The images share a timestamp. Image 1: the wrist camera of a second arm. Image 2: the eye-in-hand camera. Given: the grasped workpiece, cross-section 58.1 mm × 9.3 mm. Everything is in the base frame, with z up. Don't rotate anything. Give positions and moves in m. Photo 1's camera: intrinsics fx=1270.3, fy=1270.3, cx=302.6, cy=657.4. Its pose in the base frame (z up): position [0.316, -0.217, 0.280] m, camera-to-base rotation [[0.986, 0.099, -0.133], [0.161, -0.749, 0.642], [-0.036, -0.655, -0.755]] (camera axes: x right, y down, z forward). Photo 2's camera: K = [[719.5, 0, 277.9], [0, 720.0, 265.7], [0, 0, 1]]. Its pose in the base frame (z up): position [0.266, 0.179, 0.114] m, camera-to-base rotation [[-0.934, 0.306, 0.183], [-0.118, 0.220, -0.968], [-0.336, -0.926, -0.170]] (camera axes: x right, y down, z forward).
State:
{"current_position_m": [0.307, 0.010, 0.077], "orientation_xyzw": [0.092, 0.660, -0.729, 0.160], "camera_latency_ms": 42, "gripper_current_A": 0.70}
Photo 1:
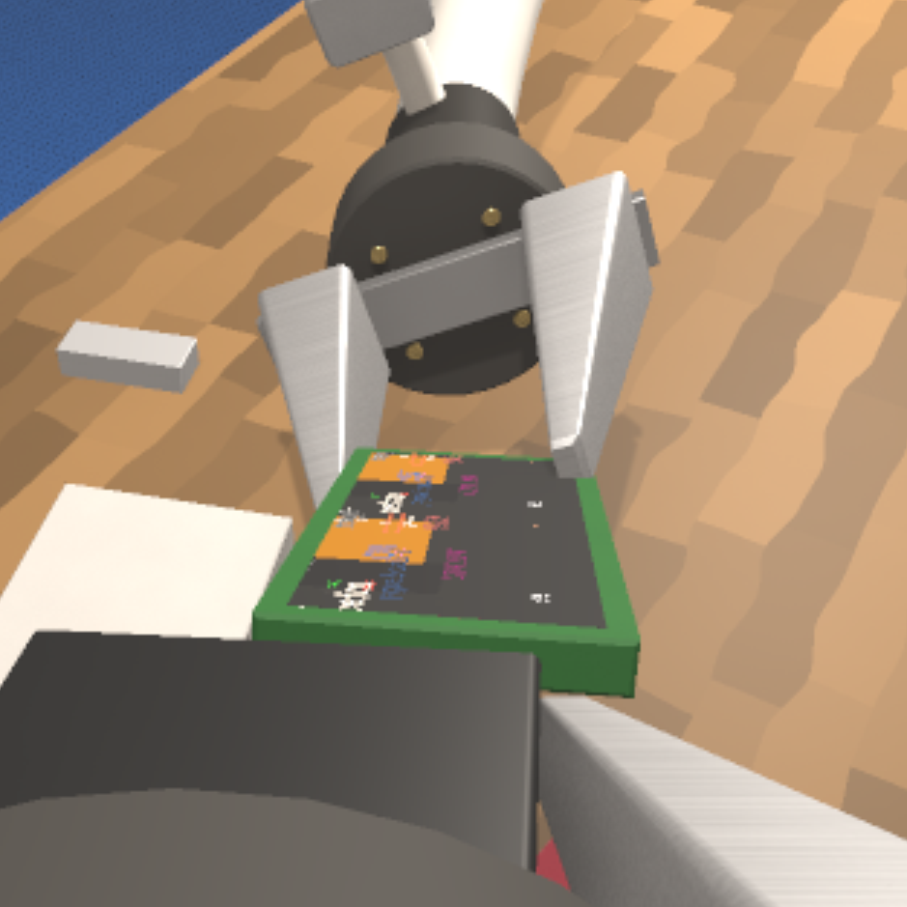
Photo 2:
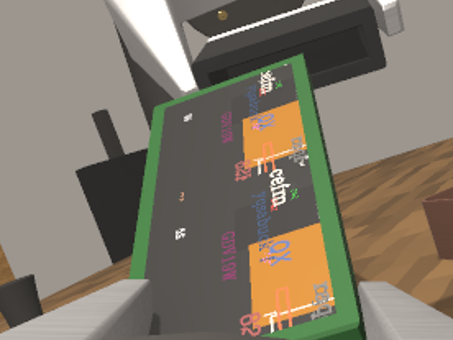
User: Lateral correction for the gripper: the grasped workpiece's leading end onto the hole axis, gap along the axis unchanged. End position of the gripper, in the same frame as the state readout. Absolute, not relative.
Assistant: [0.286, 0.010, 0.075]

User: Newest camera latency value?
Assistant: 42 ms
